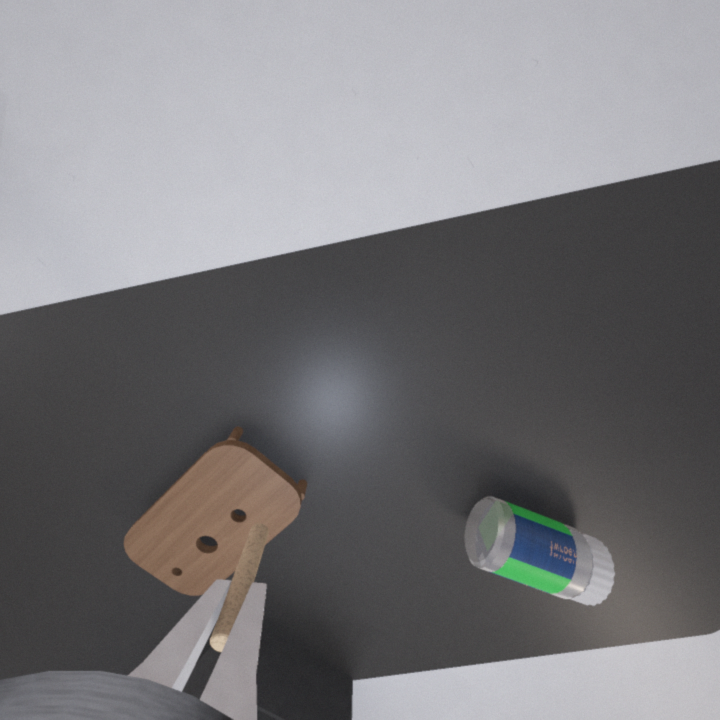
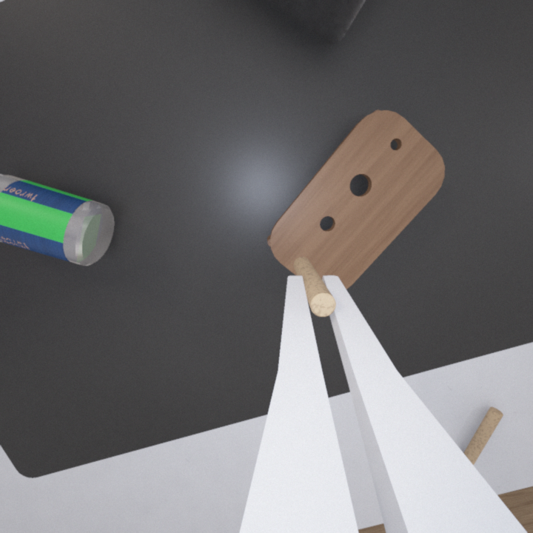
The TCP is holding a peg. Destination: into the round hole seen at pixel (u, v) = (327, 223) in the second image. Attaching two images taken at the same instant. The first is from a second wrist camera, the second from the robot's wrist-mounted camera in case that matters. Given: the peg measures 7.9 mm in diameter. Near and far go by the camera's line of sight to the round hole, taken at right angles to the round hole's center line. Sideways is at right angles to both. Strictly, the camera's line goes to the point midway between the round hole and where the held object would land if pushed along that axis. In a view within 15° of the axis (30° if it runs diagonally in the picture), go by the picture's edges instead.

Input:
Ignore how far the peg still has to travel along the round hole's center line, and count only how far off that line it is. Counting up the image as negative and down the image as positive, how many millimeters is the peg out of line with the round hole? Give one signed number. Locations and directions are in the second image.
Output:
+16.2 mm
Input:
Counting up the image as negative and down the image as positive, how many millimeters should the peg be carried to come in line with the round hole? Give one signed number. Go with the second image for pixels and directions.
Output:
-16.2 mm
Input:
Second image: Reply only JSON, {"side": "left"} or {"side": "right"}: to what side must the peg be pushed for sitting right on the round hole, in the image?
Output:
{"side": "right"}
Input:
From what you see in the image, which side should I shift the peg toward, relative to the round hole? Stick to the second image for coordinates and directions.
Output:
The right
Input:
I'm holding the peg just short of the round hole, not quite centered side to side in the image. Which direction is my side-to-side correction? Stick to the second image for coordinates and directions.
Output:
Rightward.
